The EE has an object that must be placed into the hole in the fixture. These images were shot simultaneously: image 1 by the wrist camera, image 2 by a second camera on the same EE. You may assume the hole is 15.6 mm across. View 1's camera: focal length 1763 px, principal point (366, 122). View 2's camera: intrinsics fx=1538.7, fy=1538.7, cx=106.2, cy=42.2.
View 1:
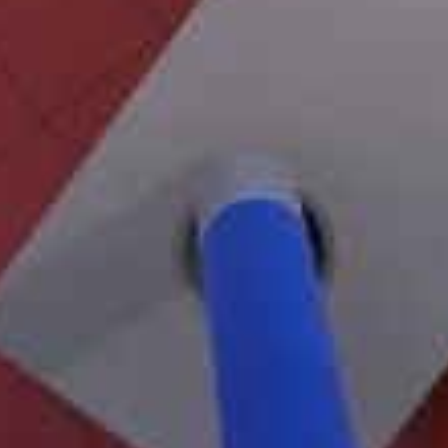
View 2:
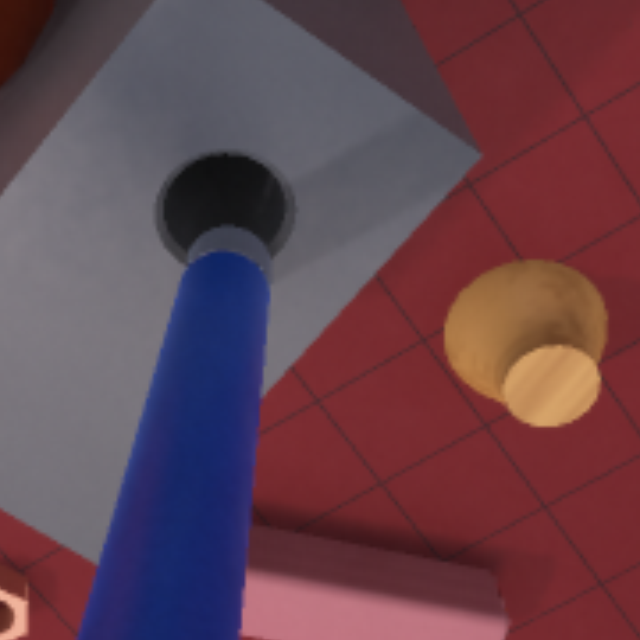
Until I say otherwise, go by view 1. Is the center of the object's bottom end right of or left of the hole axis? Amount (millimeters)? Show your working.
Leading end at (246, 197), hole at (253, 256)
Gap along the axis ≈ 1.4 mm
Pushed straight in, it lands at (247, 195)
Its miss has a component of 5.6 px left
Scale that way ≈ 9.15 px/mm
Offset = 5.6 / 9.15 = 0.6 mm
Answer: 0.6 mm left

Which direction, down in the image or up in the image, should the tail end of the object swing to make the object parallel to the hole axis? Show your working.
Leading end at (246, 197)
30 mm back along its center line: (268, 325)
If it were straight, that would be at (222, 251)
The difference has a component of 76.9 px down in the image
At about 10.67 px/mm, that's 76.9 / 10.67 = 7.2 mm
Its tail end leans asin(7.2 / 30) = 14° that way, so its leading end points up in the image
Answer: up

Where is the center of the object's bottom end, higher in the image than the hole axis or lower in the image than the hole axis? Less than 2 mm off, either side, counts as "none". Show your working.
Leading end at (246, 197), hole at (253, 256)
Gap along the axis ≈ 1.4 mm
Pushed straight in, it lands at (247, 195)
Its miss has a component of 61.4 px up in the image
Scale that way ≈ 9.02 px/mm
Offset = 61.4 / 9.02 = 6.8 mm
Answer: higher
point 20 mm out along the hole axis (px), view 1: (239, 297)
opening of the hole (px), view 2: (225, 213)
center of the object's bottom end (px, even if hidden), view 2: (229, 265)
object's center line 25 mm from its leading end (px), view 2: (217, 328)
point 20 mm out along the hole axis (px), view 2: (239, 296)
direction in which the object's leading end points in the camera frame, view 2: [0.13, -0.14, 0.98]
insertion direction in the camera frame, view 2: [-0.01, -0.37, 0.93]
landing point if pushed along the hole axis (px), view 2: (228, 260)

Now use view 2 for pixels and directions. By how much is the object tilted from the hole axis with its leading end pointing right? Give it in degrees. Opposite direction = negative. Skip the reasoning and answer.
+5

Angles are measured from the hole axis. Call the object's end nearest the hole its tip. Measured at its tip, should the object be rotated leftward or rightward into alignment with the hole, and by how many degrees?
Leftward, 5°

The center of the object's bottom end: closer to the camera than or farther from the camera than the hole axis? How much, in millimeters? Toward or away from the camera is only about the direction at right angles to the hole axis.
6.8 mm farther

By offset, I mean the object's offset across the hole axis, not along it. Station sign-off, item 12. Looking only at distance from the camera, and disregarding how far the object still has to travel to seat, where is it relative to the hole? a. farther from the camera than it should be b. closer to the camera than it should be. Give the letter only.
a
